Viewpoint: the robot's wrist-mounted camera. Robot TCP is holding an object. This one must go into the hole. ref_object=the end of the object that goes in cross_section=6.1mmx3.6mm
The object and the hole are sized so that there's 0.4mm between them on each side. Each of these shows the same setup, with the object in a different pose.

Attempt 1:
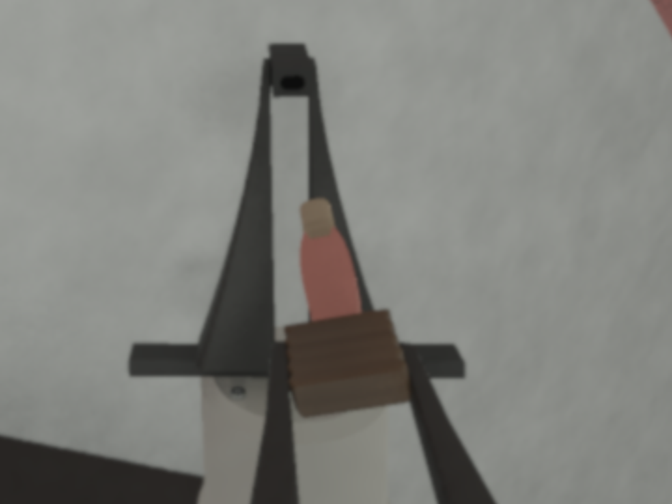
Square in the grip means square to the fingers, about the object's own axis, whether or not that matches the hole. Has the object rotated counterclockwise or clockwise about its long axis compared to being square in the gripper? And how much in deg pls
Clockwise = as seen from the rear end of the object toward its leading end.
12 deg counterclockwise

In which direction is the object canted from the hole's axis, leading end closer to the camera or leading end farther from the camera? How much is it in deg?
0 deg

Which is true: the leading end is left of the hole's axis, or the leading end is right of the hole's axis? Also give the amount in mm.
1 mm left
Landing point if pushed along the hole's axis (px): (292, 103)
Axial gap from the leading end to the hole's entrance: 55 mm

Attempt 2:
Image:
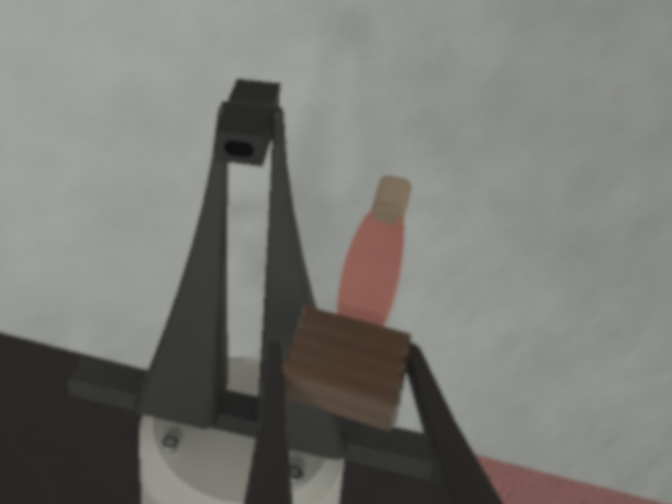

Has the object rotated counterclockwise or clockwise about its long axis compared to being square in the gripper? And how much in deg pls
1 deg counterclockwise

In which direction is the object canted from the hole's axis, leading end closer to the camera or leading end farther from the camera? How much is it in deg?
2 deg closer

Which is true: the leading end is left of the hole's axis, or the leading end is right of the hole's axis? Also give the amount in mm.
32 mm right
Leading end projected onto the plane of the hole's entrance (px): (397, 150)
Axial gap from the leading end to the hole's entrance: 11 mm

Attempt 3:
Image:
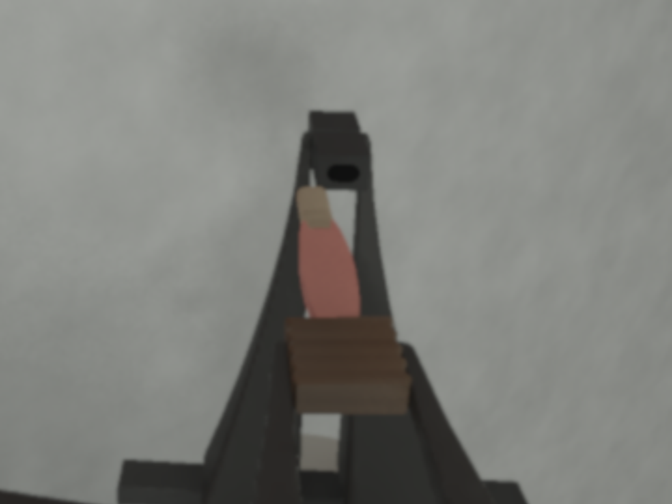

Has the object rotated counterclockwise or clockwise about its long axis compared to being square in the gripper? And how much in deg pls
0 deg

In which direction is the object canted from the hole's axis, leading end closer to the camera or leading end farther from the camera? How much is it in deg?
4 deg closer

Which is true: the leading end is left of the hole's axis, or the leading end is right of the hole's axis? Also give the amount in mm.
7 mm left
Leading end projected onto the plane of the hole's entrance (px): (307, 172)
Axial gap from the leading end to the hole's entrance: 9 mm

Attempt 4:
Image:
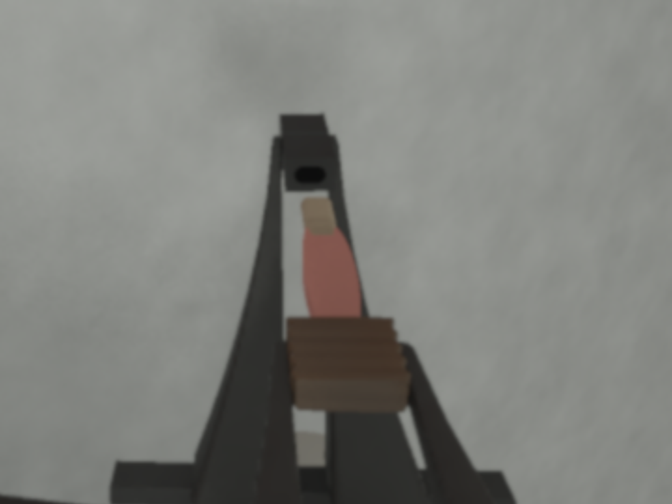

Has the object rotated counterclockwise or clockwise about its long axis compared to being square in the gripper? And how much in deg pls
0 deg

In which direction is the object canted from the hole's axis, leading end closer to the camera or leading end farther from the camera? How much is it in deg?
0 deg

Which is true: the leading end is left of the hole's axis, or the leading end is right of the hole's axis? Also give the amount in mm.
0 mm
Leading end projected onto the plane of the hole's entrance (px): (310, 174)
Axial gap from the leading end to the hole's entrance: 12 mm

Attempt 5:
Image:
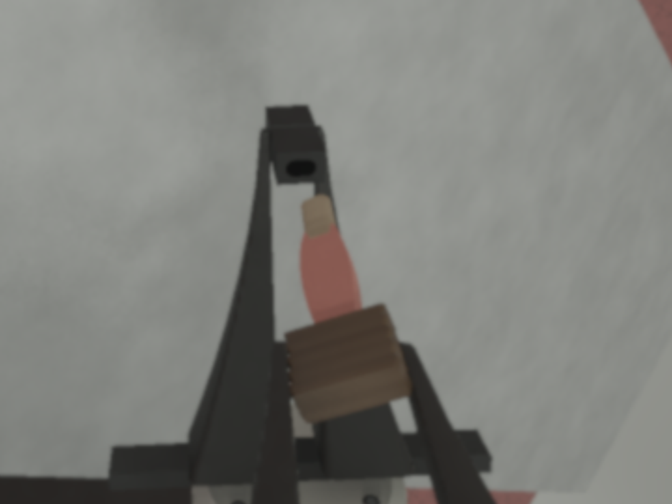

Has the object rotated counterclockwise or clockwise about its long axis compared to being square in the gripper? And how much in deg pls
22 deg counterclockwise

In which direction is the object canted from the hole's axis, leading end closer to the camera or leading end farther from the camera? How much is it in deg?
4 deg farther

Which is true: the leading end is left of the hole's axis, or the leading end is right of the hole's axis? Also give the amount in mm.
1 mm right
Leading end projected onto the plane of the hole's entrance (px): (302, 162)
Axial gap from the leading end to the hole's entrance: 16 mm

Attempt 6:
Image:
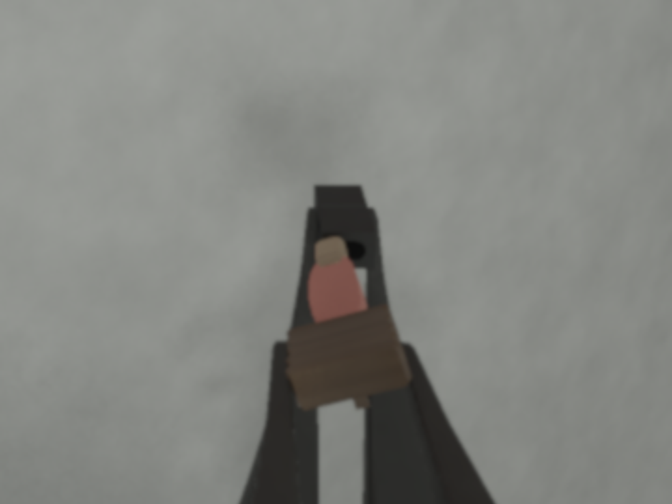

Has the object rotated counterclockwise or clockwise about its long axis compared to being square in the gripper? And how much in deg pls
18 deg counterclockwise

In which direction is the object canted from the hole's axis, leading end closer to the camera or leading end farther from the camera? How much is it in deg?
9 deg farther

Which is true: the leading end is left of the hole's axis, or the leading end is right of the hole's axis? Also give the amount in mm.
4 mm left
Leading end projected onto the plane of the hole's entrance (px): (329, 245)
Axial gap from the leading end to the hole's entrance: 0 mm

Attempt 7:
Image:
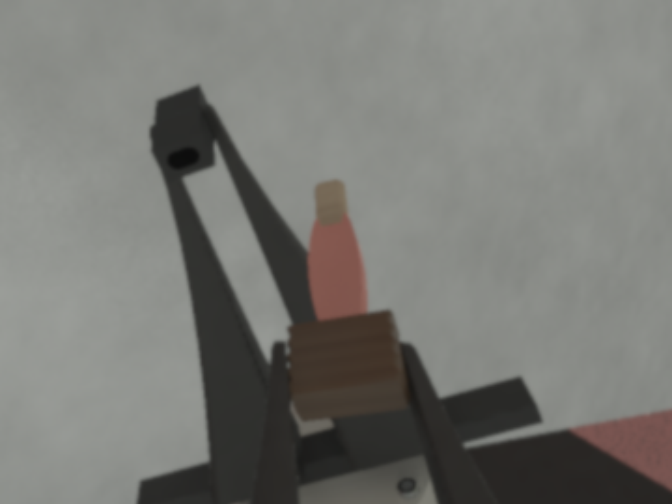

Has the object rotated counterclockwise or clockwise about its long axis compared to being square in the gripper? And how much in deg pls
17 deg counterclockwise

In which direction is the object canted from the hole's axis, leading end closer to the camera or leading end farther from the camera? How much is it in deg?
2 deg closer

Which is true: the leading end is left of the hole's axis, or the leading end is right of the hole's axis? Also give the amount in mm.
28 mm right
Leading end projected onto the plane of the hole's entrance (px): (325, 173)
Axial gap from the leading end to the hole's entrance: 5 mm

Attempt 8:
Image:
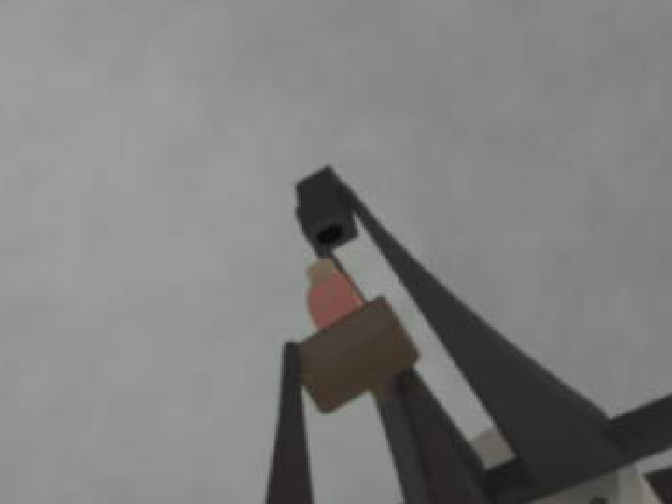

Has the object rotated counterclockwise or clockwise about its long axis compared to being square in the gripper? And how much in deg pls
31 deg counterclockwise

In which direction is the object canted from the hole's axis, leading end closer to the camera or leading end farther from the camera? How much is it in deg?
20 deg farther

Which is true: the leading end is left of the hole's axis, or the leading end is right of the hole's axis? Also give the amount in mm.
4 mm left
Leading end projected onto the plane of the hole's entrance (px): (310, 211)
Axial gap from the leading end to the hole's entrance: 22 mm
